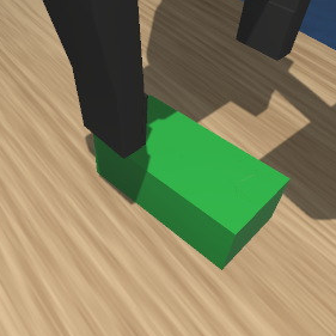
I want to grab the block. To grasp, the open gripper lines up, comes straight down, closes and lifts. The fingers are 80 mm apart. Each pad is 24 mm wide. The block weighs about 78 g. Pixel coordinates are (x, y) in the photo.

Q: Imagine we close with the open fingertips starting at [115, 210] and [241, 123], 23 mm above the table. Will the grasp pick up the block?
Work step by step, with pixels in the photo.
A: Way in: clear.
The fingers overlap it by 5 mm from their tips.
Width at the pads: 40 mm
Once gripped, the pads press on it head-on.
Weight: about 78 g
Center of mass: [183, 175], 1 mm horizontally from the middle of where it's gripped
The pads can hold that.
Answer: Yes
